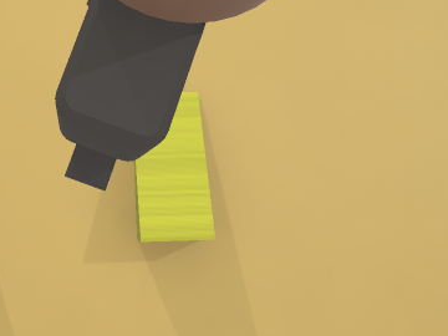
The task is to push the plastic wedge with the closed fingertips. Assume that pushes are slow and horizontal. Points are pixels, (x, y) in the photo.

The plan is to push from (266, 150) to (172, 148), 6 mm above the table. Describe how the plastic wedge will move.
It slides, and turns counterclockwise by about 30° (seen from above).
